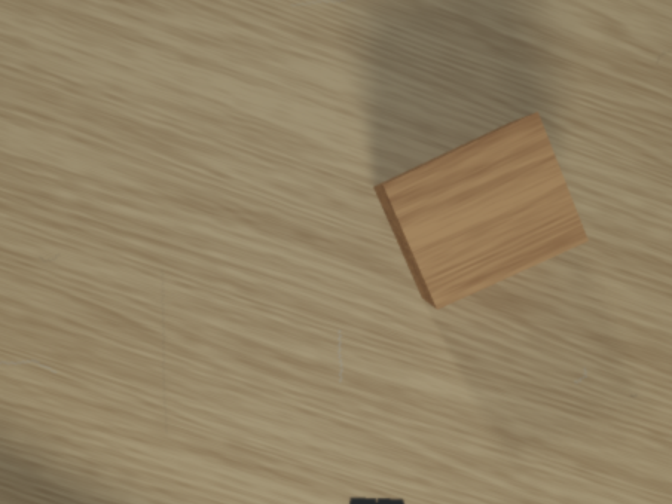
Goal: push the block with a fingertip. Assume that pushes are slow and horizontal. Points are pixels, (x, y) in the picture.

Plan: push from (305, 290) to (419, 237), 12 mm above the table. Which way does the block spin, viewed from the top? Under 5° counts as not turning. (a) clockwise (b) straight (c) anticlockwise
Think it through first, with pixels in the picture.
In the picture, it goes mostly right.
The center of mass is at (475, 212).
The push's line passes through the center of mass.
Pushing right, through the center of mass, slides it with almost no turn.
Answer: b
